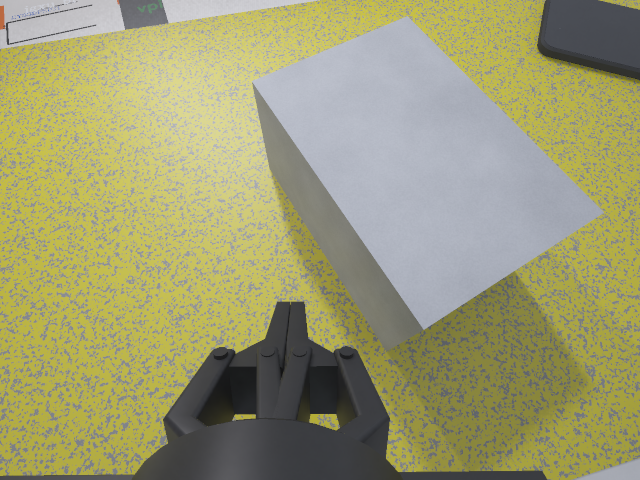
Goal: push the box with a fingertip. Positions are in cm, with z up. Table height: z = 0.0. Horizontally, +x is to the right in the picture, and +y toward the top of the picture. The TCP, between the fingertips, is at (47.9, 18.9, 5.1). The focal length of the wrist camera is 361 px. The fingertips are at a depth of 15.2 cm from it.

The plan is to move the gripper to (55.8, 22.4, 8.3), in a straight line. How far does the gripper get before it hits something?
About 3.3 cm

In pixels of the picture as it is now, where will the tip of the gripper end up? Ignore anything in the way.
(498, 213)

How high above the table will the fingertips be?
8.3 cm
